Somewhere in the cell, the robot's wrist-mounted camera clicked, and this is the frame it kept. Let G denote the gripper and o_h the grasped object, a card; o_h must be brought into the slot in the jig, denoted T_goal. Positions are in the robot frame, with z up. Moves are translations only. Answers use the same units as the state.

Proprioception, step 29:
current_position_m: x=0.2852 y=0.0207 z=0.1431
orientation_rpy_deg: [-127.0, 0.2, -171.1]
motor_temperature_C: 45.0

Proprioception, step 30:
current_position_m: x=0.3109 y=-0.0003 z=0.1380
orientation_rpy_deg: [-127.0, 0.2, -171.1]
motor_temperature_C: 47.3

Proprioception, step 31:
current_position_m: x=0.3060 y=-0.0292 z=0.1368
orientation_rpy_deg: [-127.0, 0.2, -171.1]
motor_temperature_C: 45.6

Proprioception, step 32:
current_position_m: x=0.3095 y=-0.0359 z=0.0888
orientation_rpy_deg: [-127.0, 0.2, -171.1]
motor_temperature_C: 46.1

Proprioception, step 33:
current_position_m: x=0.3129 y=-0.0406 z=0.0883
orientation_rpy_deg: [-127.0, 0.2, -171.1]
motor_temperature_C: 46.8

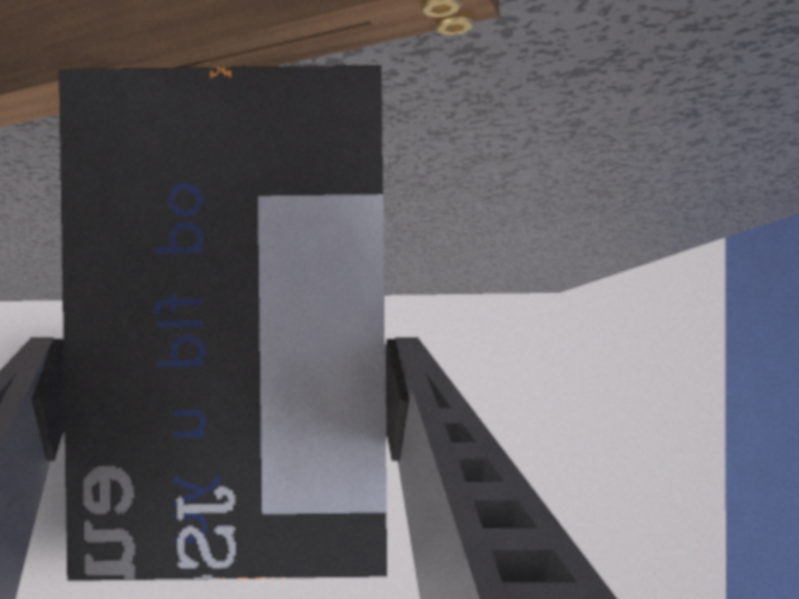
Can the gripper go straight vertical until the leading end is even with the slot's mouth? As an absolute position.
x=0.3129 y=-0.0406 z=0.0879
